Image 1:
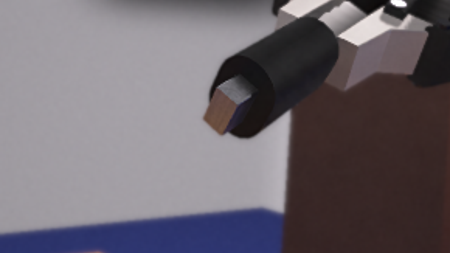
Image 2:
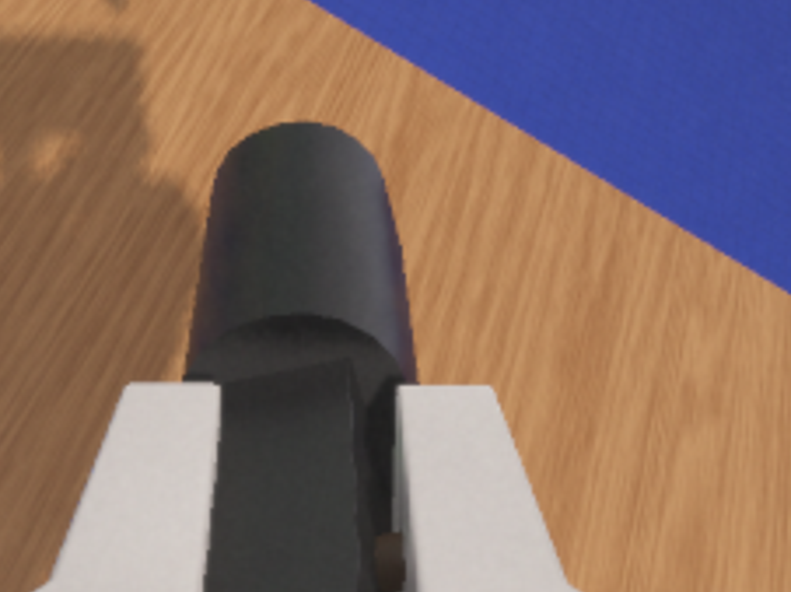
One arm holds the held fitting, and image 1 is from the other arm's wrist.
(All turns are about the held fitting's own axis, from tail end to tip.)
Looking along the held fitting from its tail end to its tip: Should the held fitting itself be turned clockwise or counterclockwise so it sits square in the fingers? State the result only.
clockwise
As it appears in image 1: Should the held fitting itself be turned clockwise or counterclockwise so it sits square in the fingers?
counterclockwise
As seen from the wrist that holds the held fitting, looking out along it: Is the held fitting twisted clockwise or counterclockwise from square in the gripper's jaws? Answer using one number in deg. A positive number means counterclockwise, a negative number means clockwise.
14
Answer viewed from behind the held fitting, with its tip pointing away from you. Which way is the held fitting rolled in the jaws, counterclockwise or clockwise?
counterclockwise
